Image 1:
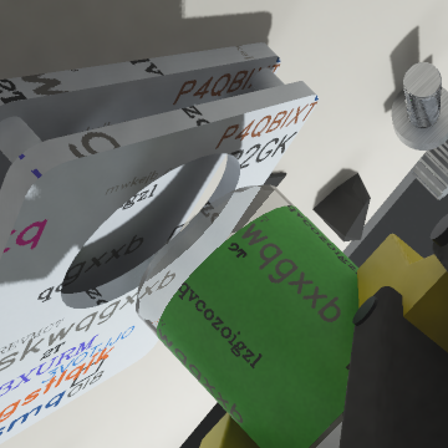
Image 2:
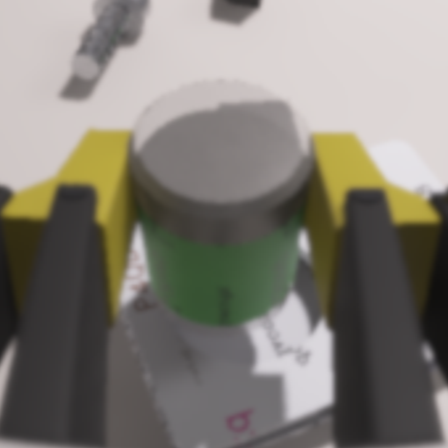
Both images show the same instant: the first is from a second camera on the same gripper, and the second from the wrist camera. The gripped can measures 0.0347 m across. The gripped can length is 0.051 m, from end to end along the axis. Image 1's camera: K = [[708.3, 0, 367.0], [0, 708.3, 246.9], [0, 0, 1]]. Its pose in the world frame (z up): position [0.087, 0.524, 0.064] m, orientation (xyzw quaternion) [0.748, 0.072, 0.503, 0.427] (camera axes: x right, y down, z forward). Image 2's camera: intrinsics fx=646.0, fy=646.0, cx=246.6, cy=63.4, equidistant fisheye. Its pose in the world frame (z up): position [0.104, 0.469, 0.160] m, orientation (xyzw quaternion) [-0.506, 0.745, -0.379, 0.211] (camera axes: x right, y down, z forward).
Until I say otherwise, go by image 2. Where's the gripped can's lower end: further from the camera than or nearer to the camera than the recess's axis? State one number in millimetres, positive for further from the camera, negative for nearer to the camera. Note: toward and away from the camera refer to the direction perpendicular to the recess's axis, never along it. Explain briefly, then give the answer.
Image 2: leading end at [221, 277], recess at [244, 289]
Image 1: leading end at [204, 246], recess at [157, 233]
Let g be the gap along the axis, d the offset away from image 2's camera, and s the offset to the right in image 2
s ≈ -6.1 mm
In image 2 it looks 2.4 mm out along the axis: 0.52 g + 0.85 d + 0.03 s = 2.4
In image 1 it looks 7.5 mm out along the axis: 0.94 g + 0.32 d + 0.11 s = 7.5
Solving: g = 9.7 mm, d = -2.9 mm
Answer: -2.9

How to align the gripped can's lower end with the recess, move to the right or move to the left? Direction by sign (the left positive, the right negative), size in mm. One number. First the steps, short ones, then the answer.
Leading end at [221, 277], recess at [244, 289]
Gap along the axis ≈ 9.6 mm
Pushed straight in, it lands at [219, 296]
Its miss has a component of 23.8 px to the left
Scale that way ≈ 3.92 px/mm
Offset = 23.8 / 3.92 = 6.1 mm
Answer: -6.1

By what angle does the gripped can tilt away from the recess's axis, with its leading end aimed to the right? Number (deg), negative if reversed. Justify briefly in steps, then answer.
Leading end at [221, 277]
50 mm back along its center line: [221, 138]
If it were straight, that would be at [231, 132]
The difference has a component of 9.8 px to the left
At about 5.41 px/mm, that's 9.8 / 5.41 = 1.8 mm
Its rear end leans asin(1.8 / 50) = 2° that way, so its leading end points to the right
Answer: 2

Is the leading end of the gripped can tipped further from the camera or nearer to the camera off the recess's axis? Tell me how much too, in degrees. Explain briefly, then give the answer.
If it were straight, the gripped can would be seen about 32° from end-on
It's seen about 30° from end-on
Its rear end leans 32 - 30 = 2° nearer to the camera, so its leading end points further from the camera
Answer: 2 degrees further

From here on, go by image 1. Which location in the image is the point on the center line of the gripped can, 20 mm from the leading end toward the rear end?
[277, 320]

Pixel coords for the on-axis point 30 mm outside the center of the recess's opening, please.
[260, 345]

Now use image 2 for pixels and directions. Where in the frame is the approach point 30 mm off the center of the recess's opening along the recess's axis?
[253, 220]

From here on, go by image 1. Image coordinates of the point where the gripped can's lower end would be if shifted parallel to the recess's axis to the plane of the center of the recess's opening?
[171, 210]
